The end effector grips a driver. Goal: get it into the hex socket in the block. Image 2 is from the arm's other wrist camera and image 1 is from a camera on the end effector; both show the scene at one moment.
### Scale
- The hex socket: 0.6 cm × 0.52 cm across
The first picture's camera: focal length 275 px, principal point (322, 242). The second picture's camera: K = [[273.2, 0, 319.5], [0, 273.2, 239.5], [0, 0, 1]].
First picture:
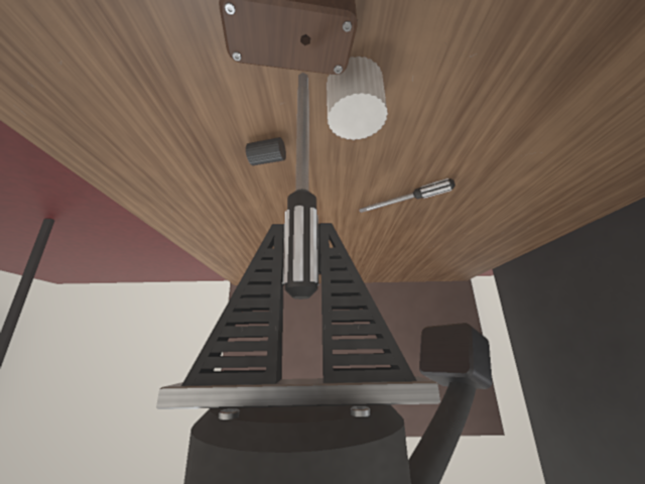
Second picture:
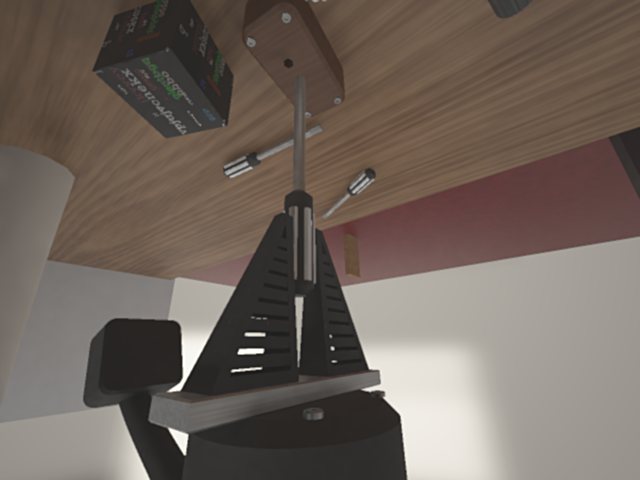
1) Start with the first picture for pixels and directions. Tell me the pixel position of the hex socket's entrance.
(305, 40)
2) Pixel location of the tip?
(303, 77)
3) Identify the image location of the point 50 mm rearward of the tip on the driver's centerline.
(302, 156)
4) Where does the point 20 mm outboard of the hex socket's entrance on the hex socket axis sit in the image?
(305, 67)
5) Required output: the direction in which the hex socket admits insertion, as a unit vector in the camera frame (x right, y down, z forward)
[-0.02, -0.93, 0.36]
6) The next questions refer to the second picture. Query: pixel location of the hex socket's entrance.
(288, 63)
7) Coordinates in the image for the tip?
(300, 79)
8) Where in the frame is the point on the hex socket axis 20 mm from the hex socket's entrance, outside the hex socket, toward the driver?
(287, 89)
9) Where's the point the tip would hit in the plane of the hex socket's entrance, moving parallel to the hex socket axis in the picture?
(300, 57)
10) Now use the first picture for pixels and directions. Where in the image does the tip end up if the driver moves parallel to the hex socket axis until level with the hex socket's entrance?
(303, 54)
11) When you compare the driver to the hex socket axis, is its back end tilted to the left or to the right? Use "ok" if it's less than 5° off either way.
ok
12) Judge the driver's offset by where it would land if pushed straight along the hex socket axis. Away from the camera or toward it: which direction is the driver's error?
Away from the camera.
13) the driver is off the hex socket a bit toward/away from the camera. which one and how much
away, 8 mm
